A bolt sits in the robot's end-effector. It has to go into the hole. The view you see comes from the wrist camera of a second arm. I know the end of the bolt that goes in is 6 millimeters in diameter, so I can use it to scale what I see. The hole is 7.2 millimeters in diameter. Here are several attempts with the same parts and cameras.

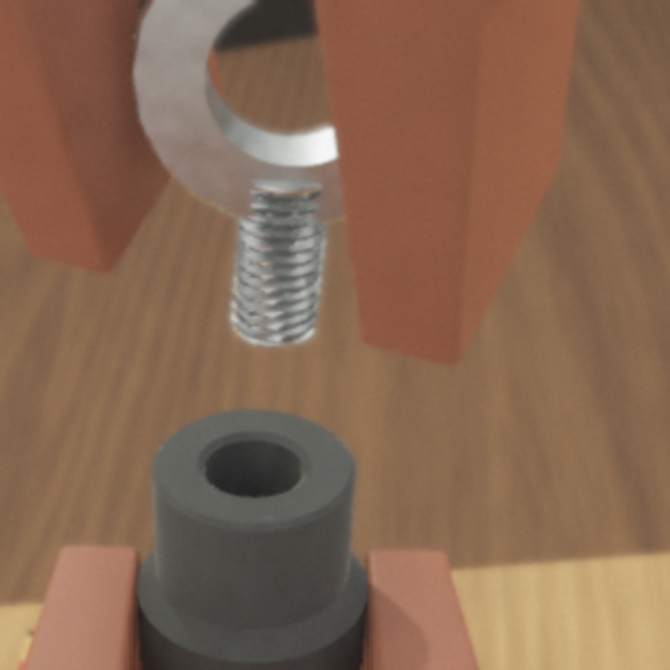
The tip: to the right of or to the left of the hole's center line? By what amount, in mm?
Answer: Right, 1.2 mm
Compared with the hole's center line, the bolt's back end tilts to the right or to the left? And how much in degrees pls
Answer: Right, 3.1°
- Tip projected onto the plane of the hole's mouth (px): [270, 444]

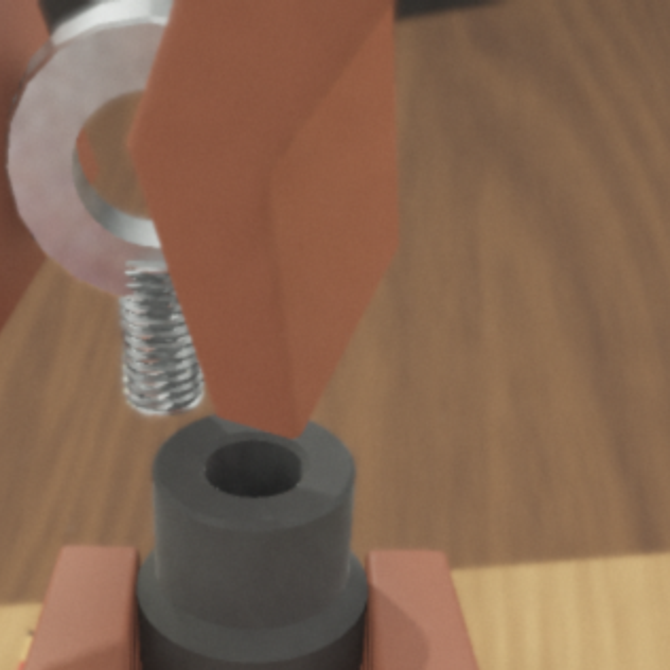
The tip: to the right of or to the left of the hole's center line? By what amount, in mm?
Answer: Left, 6.5 mm
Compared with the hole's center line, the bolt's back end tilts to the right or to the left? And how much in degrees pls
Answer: 0.0°
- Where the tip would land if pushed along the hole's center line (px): [164, 415]

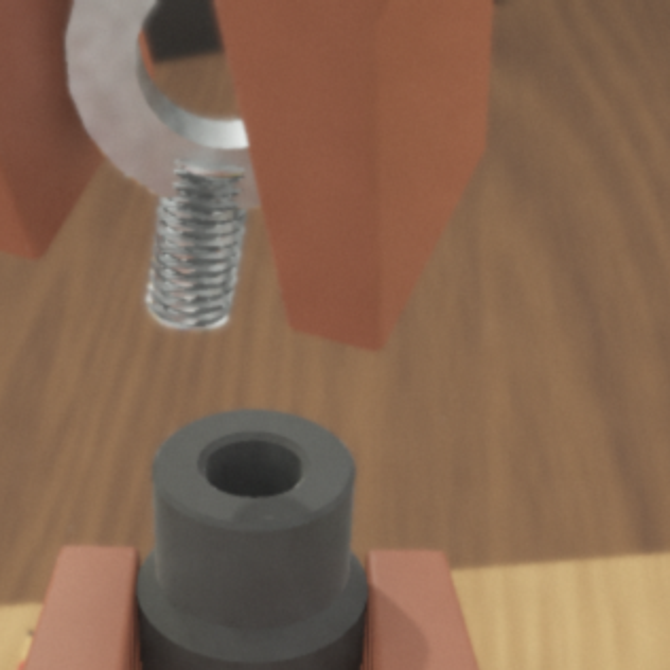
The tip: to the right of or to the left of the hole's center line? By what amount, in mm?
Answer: Left, 4.6 mm
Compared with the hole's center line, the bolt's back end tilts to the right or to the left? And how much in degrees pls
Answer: Right, 8.2°
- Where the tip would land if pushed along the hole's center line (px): [190, 434]

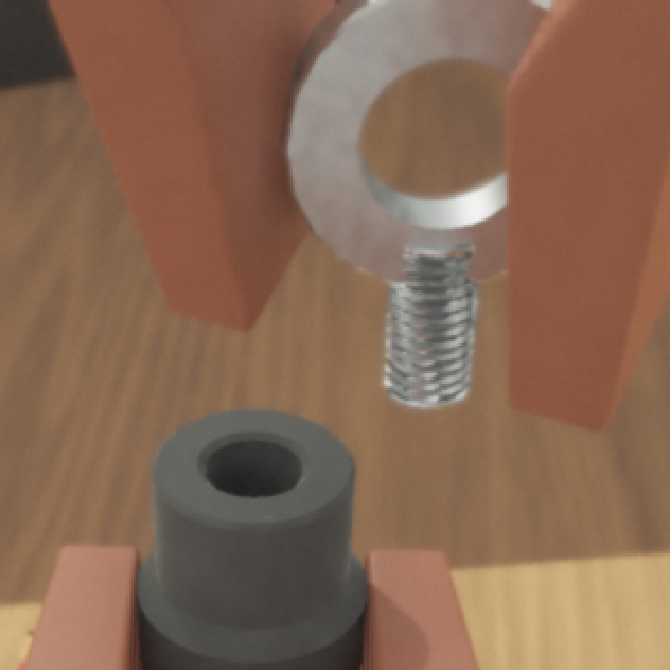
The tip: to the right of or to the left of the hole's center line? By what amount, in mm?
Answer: Right, 11.8 mm
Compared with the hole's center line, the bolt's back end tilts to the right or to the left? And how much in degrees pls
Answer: Left, 1.3°
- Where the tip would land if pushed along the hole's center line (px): [418, 460]

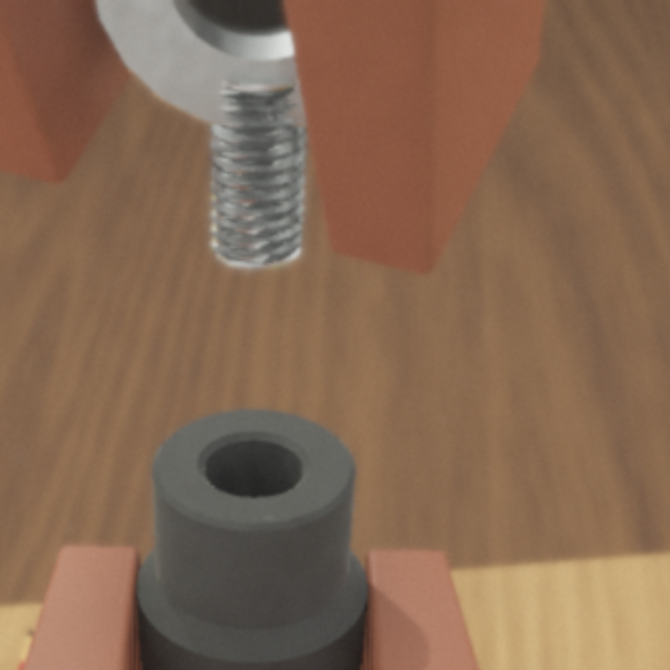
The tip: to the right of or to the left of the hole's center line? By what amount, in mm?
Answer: 0.0 mm
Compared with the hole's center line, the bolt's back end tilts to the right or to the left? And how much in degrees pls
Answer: 0.0°
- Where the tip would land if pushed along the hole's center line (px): [253, 463]

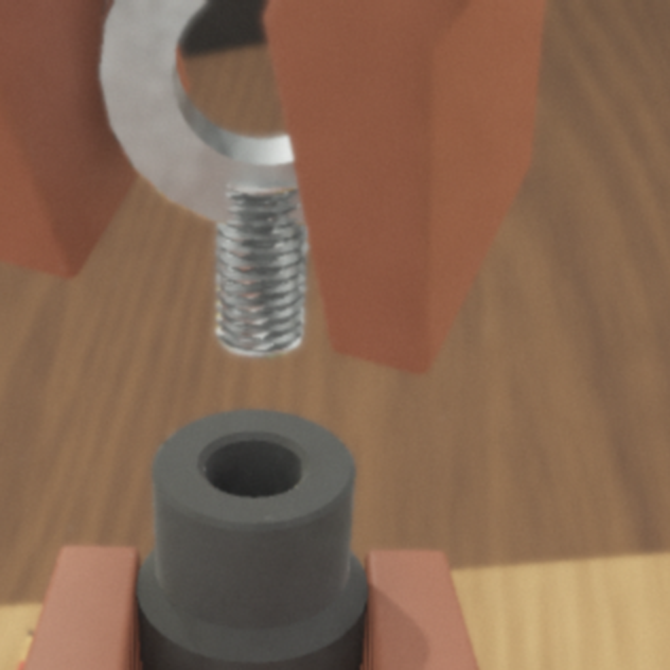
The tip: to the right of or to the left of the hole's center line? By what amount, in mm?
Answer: Right, 0.3 mm
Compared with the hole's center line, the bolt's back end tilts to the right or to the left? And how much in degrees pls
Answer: Right, 0.1°
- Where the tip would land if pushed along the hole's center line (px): [258, 464]

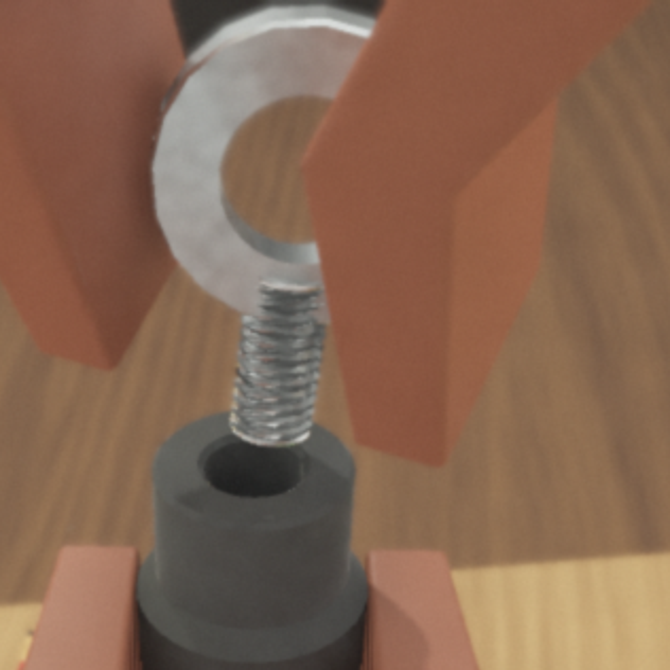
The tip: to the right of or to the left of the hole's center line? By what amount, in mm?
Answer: Right, 1.1 mm
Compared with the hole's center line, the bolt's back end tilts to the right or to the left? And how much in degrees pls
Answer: Right, 5.6°
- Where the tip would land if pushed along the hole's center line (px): [269, 456]

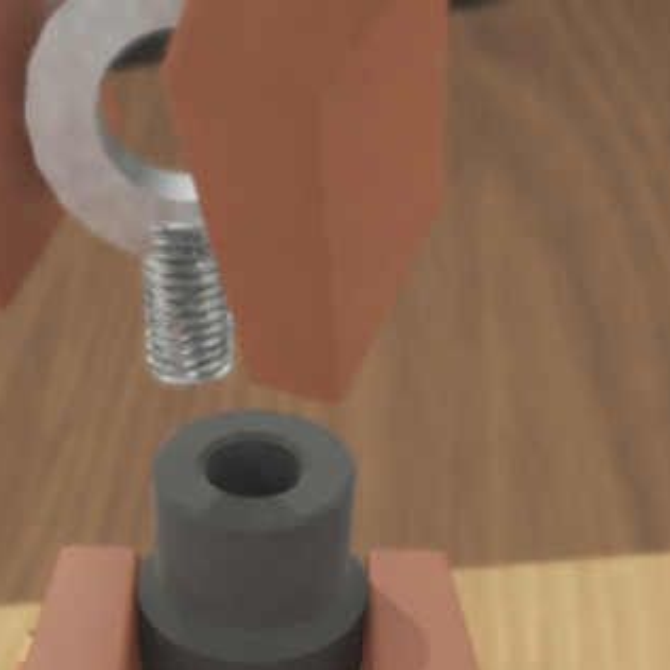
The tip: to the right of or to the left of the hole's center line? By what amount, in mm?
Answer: Left, 4.5 mm
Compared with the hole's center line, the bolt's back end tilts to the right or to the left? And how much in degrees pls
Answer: 0.0°
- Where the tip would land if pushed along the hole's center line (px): [191, 451]
